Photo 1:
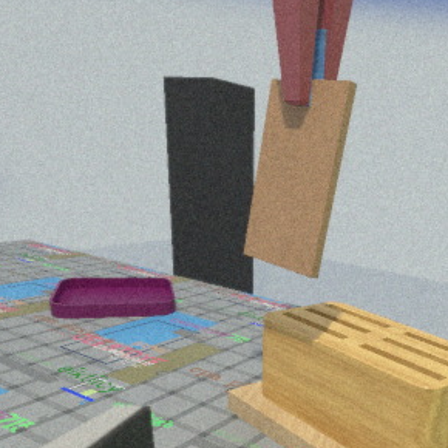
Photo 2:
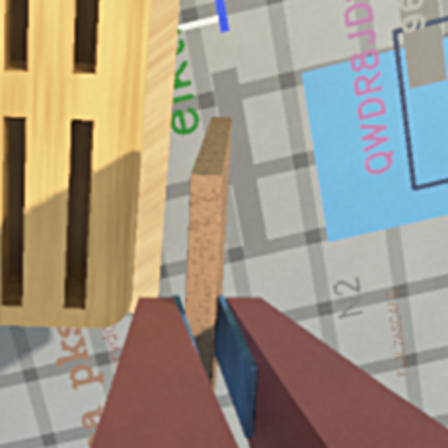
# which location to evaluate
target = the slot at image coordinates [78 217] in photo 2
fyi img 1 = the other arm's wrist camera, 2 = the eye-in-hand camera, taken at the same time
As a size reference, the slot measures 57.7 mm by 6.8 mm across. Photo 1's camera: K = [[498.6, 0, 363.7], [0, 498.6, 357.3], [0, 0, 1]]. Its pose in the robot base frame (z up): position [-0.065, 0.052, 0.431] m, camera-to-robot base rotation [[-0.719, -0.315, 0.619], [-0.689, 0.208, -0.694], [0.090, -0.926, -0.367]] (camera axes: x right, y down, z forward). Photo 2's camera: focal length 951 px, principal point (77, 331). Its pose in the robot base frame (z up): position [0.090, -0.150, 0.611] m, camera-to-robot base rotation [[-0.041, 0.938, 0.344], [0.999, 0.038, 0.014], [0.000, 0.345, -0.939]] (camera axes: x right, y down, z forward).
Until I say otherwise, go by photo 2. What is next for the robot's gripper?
Tilt the gripped slat's tail end 10 degrees to the right, pivoting on its leading end. Roll it 2 degrees clockwise, as seen from its tail end. Shift the gripped slat 35.1 mm to the left and 7.0 mm toward the bottom of the picture. Then guide it straight in.
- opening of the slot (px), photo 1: (313, 324)
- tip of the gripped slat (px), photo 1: (278, 265)
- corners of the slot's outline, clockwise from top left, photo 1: (280, 313), (289, 312), (350, 337), (341, 339)
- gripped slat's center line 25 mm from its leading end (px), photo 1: (287, 218)
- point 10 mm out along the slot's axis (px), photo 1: (314, 309)
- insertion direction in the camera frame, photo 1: [-0.09, 0.93, 0.37]
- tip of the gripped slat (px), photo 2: (216, 228)
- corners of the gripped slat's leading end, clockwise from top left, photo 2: (211, 116), (232, 117), (220, 332), (201, 331)
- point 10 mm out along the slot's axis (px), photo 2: (78, 225)
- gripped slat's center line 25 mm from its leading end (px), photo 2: (212, 251)
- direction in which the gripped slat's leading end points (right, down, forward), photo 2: [0.17, -0.31, 0.94]
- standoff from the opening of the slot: 41.5 mm
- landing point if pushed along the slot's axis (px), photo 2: (197, 194)
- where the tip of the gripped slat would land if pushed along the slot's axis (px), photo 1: (276, 338)
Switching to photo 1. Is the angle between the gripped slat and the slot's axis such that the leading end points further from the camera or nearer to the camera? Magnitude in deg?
5 degrees nearer
